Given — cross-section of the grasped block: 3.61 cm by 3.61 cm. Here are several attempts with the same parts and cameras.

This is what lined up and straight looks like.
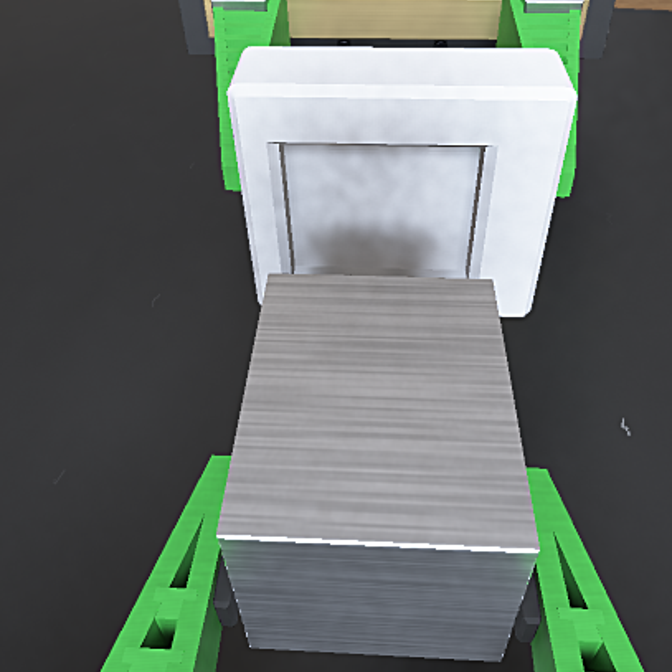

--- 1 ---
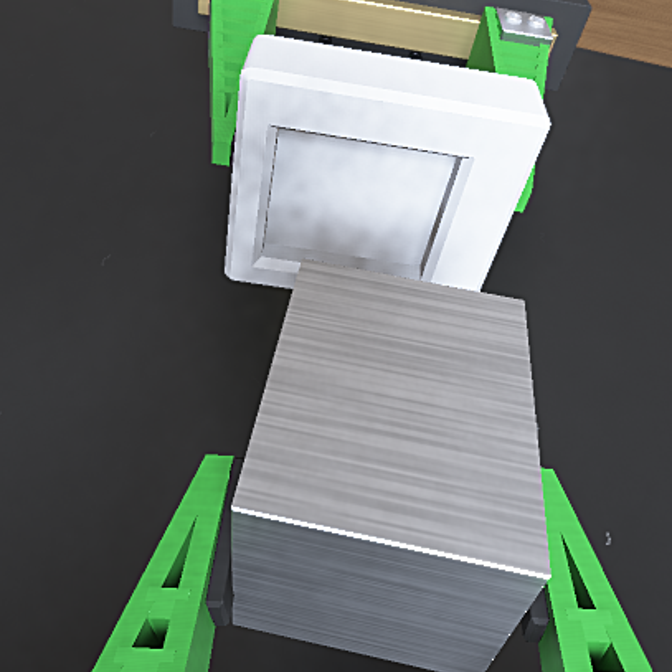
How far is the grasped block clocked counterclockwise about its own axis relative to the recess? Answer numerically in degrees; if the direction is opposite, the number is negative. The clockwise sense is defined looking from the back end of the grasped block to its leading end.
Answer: 4

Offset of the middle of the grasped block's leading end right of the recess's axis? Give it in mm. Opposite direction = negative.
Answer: 9.0

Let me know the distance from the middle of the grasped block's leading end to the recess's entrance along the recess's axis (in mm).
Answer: 38.5 mm

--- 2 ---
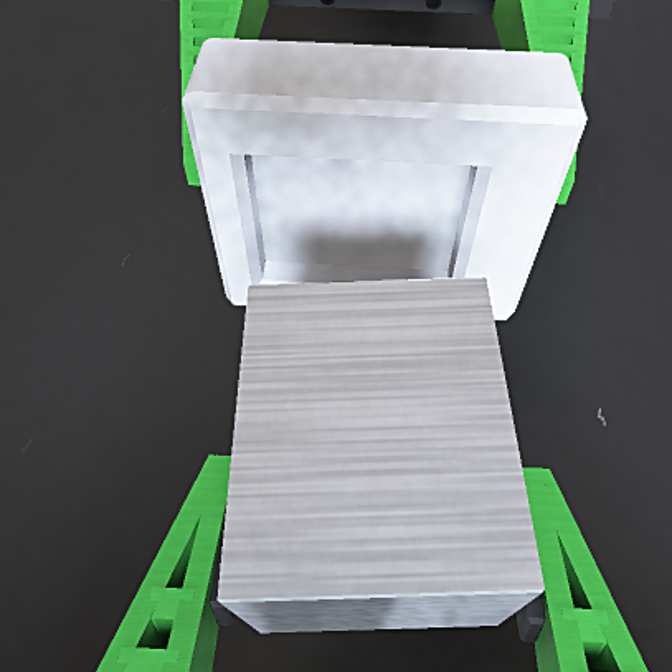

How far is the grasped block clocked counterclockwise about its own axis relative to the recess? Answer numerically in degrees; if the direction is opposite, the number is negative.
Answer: 2

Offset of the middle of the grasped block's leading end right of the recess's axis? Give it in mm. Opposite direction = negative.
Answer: 2.7

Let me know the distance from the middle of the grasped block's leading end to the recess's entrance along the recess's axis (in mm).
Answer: 19.4 mm

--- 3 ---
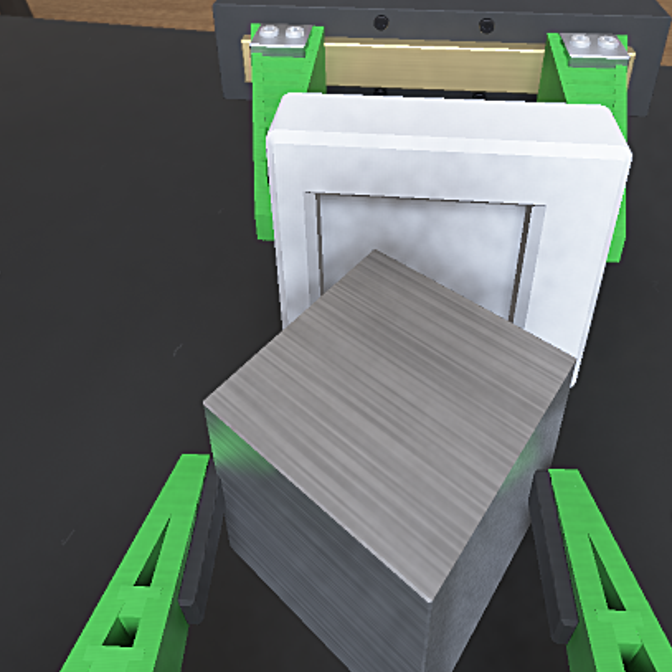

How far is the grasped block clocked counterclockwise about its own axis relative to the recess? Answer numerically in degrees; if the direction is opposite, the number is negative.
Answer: 0

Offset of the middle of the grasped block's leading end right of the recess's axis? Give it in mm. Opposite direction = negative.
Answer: 7.2

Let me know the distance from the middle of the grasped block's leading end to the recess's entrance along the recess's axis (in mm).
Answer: 21.4 mm

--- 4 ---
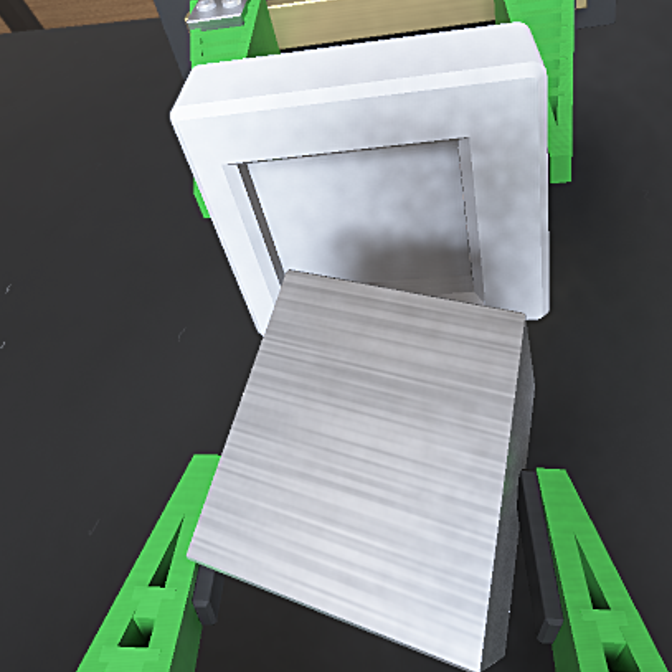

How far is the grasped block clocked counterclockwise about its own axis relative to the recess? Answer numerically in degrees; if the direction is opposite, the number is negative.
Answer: 2

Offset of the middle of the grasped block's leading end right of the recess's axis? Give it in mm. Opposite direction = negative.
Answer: 10.2

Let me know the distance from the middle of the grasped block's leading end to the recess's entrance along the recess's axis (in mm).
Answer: 21.8 mm

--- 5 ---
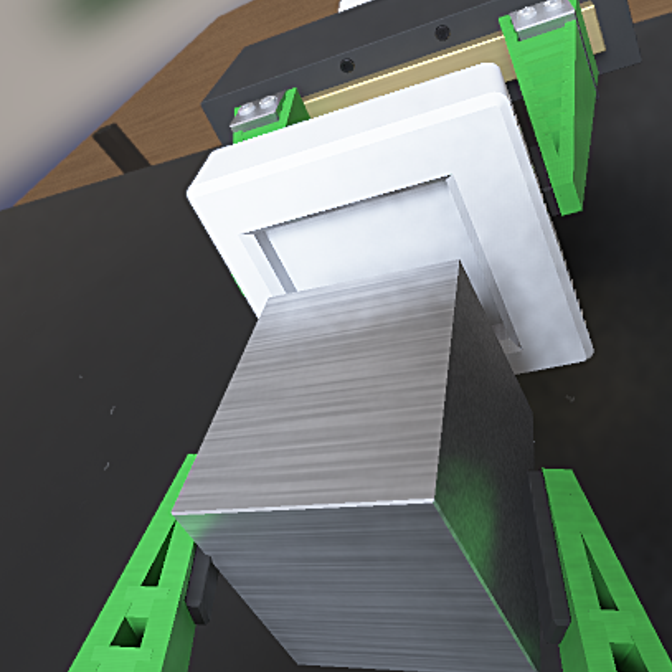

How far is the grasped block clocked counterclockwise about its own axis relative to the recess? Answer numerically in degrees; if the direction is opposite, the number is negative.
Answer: 2

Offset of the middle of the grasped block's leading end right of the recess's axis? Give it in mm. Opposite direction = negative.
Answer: 4.2

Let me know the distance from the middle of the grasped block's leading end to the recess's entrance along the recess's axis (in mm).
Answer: 17.0 mm

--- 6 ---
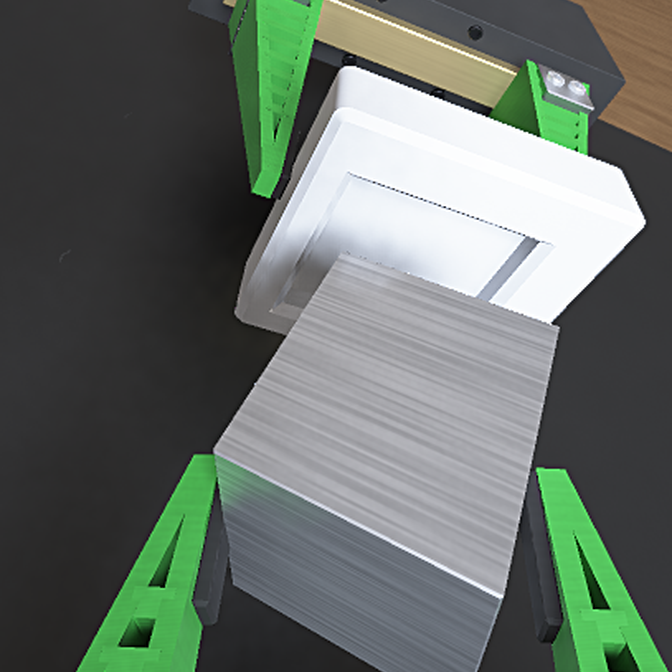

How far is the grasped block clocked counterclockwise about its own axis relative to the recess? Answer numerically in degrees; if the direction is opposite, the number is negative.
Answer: 22

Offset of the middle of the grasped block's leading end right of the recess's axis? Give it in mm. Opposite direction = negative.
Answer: 4.9

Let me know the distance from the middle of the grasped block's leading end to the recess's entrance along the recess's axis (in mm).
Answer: 22.3 mm

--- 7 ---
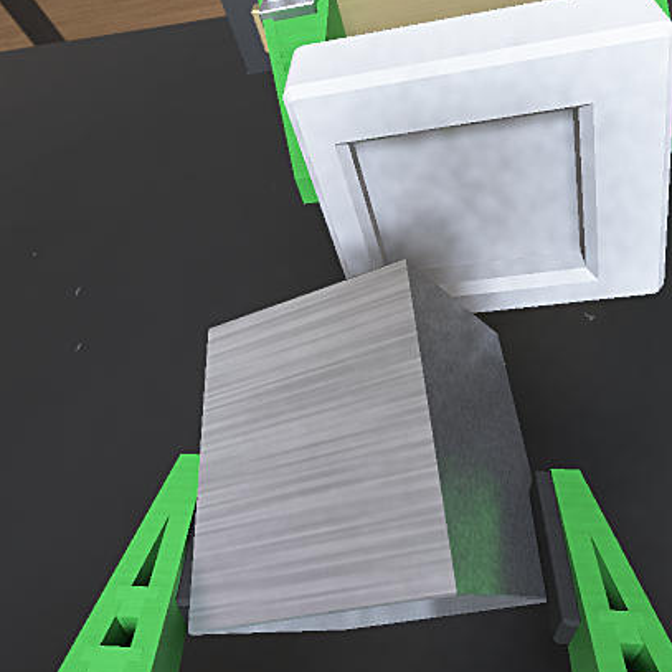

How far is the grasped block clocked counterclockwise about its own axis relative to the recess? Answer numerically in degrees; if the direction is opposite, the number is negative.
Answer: 18

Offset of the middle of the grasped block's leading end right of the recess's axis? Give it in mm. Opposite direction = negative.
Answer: -21.9

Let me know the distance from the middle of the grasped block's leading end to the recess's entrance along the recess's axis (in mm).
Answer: 22.1 mm
